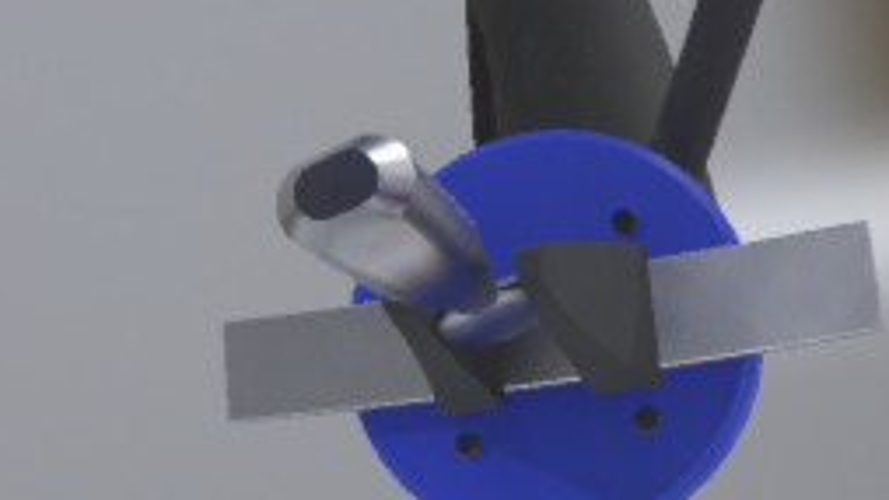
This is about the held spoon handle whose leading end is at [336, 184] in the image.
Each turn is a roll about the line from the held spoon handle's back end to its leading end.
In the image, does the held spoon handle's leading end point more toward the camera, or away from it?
toward

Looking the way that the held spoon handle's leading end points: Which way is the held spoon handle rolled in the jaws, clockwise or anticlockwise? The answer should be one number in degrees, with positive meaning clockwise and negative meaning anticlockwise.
17

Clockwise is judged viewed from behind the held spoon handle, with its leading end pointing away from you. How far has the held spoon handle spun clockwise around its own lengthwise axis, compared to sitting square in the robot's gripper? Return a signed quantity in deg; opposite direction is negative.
17
